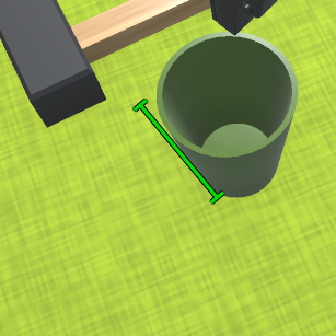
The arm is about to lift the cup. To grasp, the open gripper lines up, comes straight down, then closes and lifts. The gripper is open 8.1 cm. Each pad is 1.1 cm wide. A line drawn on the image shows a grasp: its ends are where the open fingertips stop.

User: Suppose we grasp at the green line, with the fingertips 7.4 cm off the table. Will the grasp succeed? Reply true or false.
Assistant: false
